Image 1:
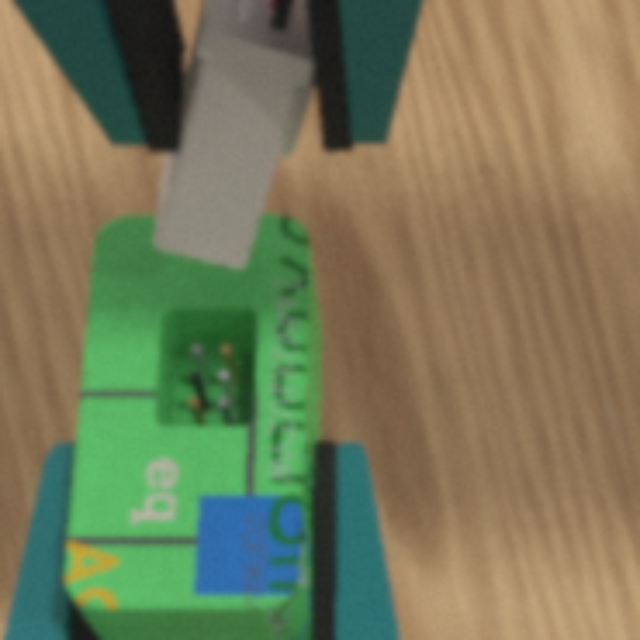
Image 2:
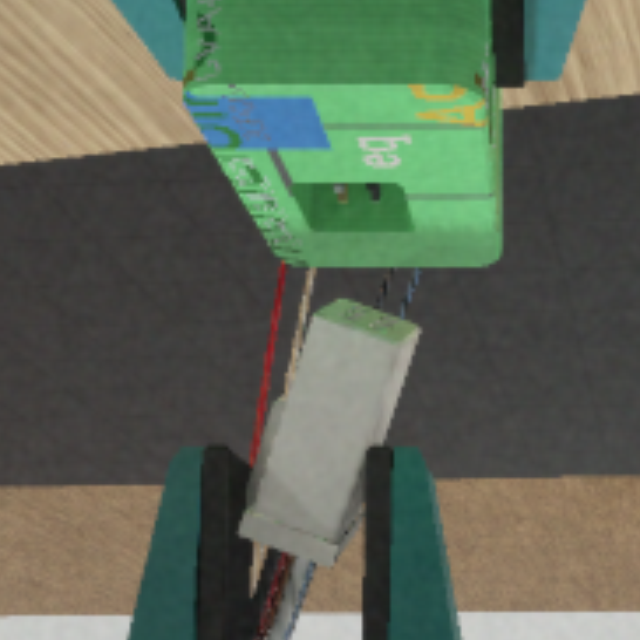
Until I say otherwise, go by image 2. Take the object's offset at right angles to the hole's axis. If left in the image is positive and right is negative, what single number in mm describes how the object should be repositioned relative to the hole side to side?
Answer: +1 mm
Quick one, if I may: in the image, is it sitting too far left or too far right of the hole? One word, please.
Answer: right
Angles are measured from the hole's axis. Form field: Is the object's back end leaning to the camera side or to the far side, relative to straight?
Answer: The back end leans 26° to the far side.
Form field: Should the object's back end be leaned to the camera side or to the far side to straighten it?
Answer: The back end should be leaned 26° to the camera side.
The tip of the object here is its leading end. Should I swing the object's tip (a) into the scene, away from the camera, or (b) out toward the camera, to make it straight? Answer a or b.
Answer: a
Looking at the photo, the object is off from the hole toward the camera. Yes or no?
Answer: No
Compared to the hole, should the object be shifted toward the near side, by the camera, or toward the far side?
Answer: Toward the near side, 10 mm.
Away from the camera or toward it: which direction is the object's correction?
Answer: Toward the camera.
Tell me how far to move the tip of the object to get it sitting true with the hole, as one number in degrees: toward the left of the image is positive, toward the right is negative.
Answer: 16°
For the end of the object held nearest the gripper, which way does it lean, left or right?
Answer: left
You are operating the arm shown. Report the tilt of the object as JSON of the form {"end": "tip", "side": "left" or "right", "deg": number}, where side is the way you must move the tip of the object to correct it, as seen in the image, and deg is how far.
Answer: {"end": "tip", "side": "left", "deg": 16}
